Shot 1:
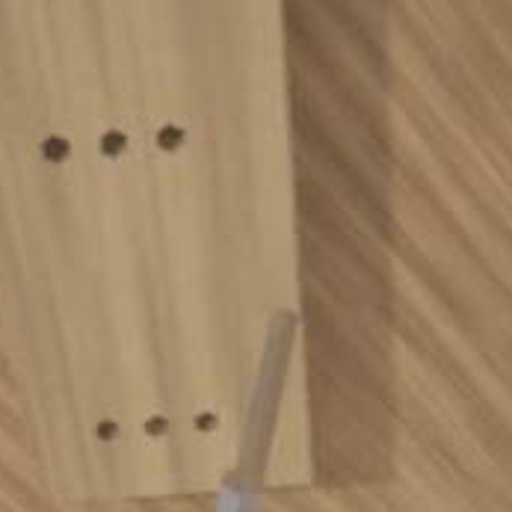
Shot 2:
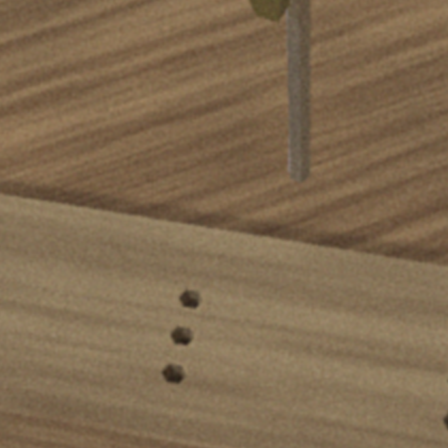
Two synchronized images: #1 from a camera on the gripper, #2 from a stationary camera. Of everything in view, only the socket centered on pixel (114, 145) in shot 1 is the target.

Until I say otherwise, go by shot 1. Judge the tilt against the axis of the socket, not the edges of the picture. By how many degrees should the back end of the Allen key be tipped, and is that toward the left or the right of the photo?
9°, toward the right.
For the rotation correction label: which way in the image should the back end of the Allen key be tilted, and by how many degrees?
Right, 9°
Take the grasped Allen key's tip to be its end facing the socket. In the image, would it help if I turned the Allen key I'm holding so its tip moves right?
No
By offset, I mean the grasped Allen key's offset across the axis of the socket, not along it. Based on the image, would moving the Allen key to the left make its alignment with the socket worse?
No
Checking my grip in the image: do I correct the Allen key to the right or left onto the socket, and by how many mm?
Left, 25 mm
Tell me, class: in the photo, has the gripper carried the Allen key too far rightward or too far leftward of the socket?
It has carried it too far rightward.
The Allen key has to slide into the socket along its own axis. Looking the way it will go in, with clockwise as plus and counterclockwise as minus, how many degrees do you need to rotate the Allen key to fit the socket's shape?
-14°
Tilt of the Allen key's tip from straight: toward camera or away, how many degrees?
Away, 3°
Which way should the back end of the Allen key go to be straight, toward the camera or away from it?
Away from the camera, by 3°.
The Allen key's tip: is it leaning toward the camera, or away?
away
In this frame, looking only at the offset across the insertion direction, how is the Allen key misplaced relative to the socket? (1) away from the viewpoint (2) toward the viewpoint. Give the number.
1
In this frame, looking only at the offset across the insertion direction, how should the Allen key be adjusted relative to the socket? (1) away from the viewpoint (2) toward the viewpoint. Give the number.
2
